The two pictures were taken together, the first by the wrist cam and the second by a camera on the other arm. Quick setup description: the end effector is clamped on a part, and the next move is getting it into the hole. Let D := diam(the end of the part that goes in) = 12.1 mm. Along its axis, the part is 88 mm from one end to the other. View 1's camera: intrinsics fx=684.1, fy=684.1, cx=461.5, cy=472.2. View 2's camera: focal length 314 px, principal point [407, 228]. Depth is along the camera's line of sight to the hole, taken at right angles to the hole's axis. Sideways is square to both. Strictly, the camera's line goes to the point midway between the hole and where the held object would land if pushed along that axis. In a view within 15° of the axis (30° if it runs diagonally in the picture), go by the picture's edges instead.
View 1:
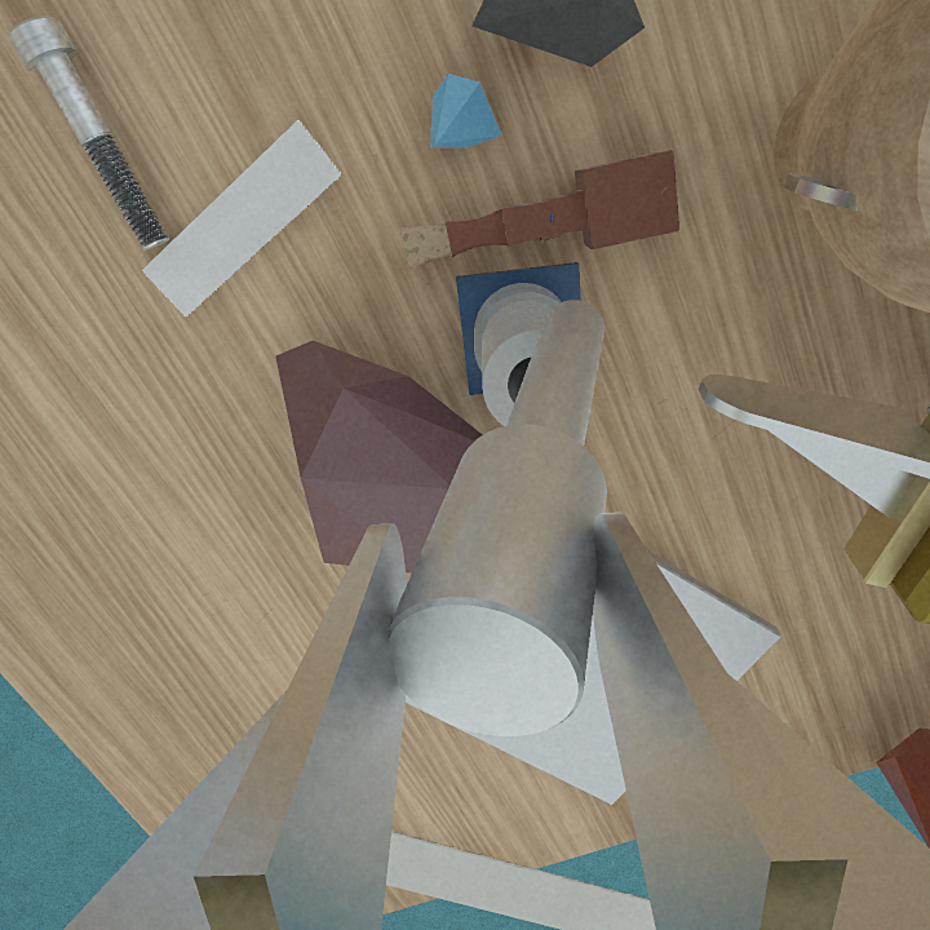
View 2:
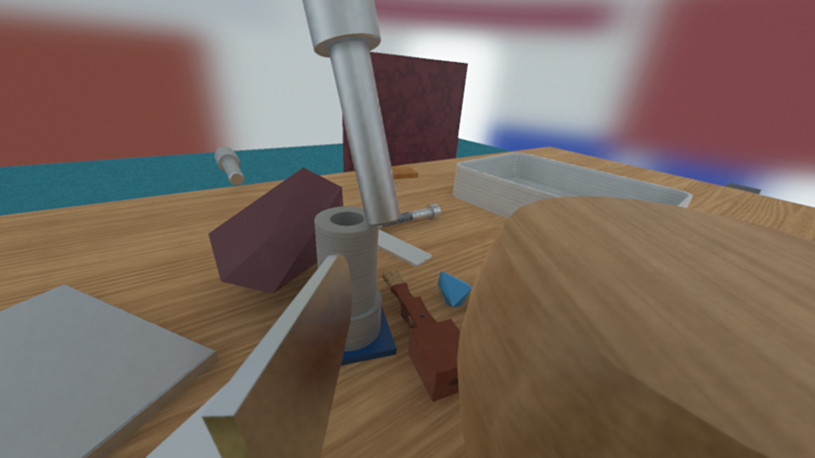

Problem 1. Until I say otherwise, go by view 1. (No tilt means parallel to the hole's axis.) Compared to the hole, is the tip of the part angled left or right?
Right.
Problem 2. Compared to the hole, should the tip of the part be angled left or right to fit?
Left.
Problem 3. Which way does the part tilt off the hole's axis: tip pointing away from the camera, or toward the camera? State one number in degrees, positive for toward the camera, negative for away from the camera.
5
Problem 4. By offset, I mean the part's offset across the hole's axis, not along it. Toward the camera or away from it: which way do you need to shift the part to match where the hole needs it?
Away
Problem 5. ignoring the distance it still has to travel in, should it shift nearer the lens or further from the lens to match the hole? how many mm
further from the lens, 8.4 mm
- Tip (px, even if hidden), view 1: [574, 326]
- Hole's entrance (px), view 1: [536, 384]
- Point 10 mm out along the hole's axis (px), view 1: [541, 399]
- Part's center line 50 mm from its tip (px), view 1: [536, 465]
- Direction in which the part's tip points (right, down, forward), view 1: [0.24, -0.57, 0.79]
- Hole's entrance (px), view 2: [347, 218]
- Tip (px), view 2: [384, 221]
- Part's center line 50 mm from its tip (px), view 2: [352, 66]
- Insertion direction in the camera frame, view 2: [-0.07, 0.89, 0.44]
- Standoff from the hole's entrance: 0.0016 m
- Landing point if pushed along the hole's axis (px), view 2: [383, 225]
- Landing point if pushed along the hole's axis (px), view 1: [573, 325]
